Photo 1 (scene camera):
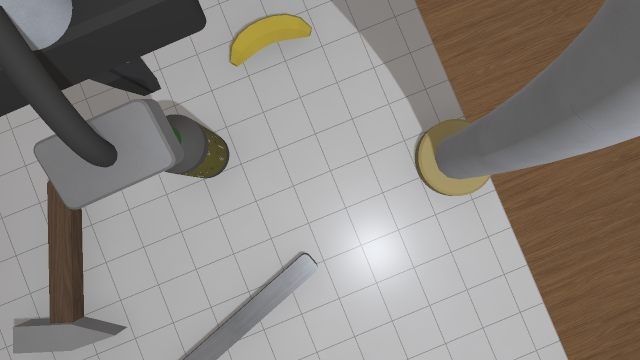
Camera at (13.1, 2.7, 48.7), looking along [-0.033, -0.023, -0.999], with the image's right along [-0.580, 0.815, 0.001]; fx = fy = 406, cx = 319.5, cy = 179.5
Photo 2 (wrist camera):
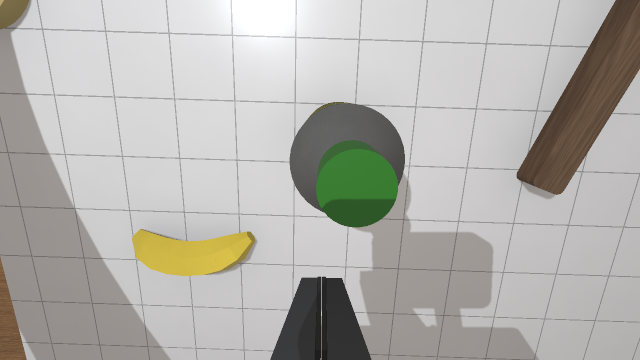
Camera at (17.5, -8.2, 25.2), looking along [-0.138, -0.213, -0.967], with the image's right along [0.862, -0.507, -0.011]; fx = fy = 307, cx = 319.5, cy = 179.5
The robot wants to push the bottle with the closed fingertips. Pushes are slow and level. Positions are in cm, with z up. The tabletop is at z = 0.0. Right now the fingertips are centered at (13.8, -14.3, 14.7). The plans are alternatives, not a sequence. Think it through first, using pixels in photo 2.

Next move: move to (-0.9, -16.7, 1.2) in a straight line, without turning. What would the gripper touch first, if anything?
Path of the gripper's tip: (321, 287) to (195, 290)
Height above the table: 14.7 cm to 1.2 cm
Nothing is in the way.
Answer: Nothing

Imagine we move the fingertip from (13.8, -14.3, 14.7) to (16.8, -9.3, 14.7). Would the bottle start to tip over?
Center of mass: (341, 149)
Path: (321, 287) to (323, 136)
The push is 14.7 cm up, and the edge of the base is 2.8 cm past the center of mass.
Tipping takes table friction over about 0.2, and most tables have more.
Answer: Yes.

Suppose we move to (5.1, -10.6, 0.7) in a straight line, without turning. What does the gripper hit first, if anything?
Path of the gripper's tip: (321, 287) to (211, 201)
Height above the table: 14.7 cm to 0.7 cm
Nothing is in the way.
Answer: Nothing
